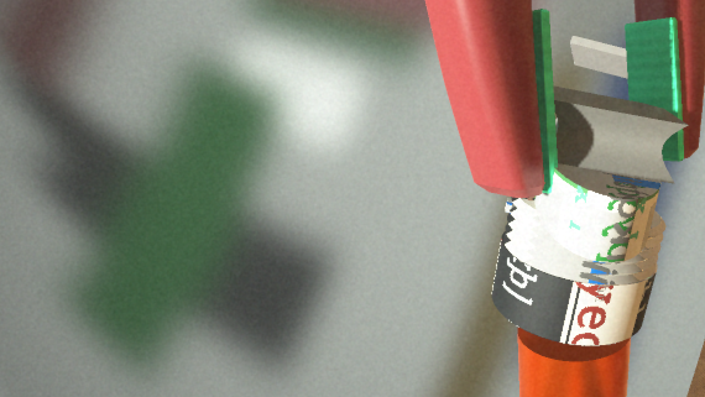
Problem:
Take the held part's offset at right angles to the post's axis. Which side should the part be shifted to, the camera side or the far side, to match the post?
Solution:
The far side, 1.1 mm.

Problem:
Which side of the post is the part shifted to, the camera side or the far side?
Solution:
The camera side, 1.1 mm.

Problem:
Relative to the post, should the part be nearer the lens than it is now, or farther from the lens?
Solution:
Farther

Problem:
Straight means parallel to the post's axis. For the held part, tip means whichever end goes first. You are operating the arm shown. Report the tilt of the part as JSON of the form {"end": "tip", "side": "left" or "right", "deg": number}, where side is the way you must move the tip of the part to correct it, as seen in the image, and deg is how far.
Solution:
{"end": "tip", "side": "right", "deg": 10.3}

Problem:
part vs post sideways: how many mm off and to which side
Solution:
1.5 mm, left

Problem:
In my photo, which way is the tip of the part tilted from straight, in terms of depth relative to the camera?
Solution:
Toward the camera
